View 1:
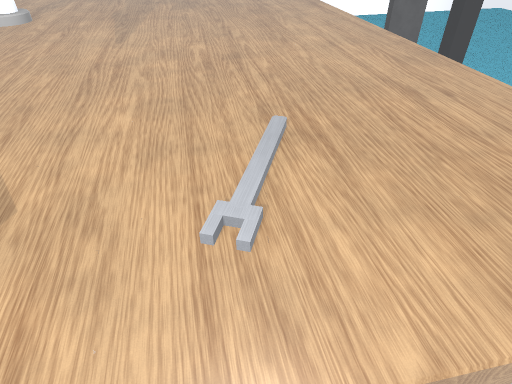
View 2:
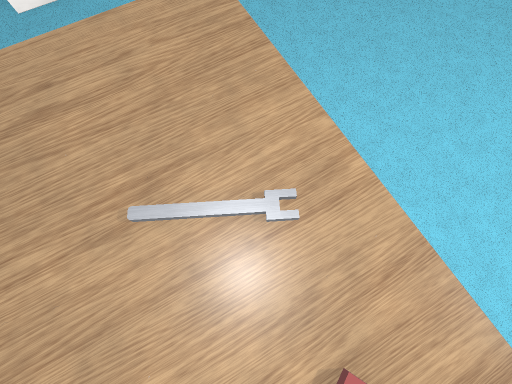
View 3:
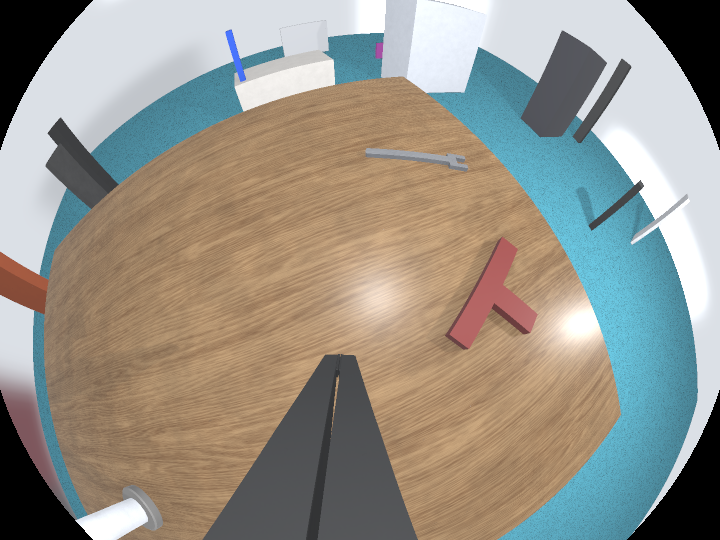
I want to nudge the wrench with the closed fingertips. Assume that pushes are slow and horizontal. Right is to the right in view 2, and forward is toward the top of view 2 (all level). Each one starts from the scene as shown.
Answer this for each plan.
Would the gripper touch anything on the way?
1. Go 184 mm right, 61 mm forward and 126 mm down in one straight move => Yes
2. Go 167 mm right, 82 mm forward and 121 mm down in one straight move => Yes
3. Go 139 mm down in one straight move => Yes
